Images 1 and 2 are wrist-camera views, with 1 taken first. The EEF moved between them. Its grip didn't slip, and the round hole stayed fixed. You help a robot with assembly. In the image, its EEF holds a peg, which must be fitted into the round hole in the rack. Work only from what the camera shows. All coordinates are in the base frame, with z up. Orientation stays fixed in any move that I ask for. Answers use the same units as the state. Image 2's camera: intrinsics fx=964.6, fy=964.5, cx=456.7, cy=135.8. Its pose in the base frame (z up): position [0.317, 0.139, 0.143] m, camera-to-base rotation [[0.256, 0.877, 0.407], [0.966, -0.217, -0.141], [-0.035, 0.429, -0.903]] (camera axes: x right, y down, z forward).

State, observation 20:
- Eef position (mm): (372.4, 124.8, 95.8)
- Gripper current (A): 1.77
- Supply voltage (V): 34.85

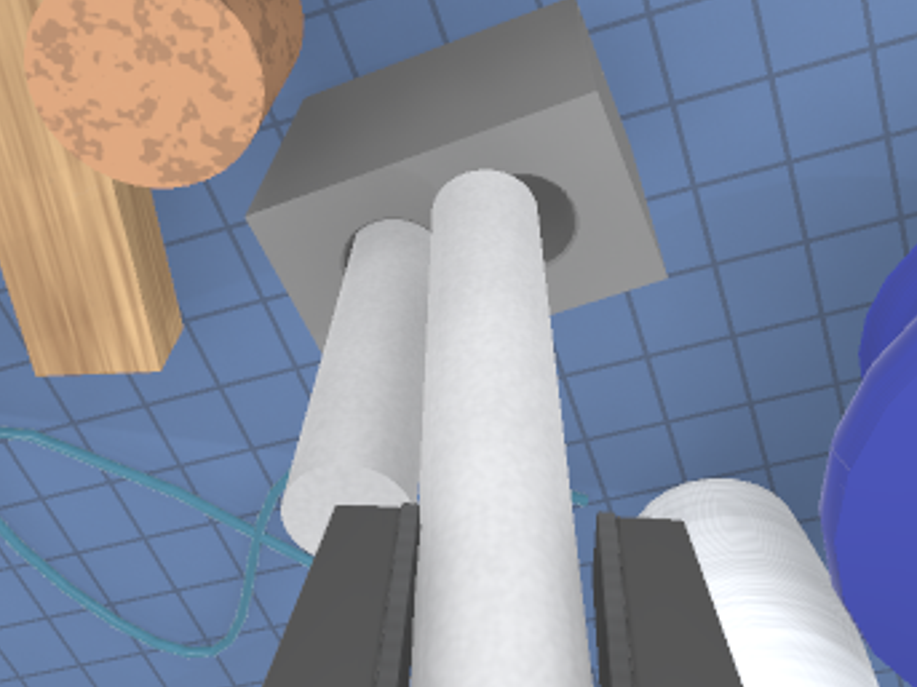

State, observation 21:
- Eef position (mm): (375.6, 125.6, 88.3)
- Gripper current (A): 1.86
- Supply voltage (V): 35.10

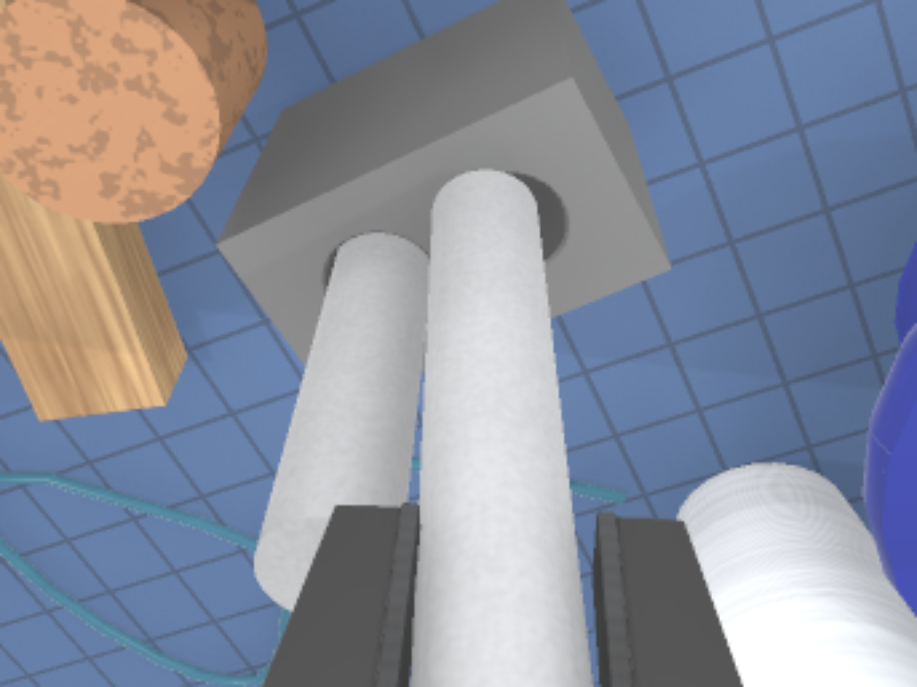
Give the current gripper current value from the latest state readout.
1.86 A
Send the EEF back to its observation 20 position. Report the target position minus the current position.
(-3.2, -0.8, 7.5)
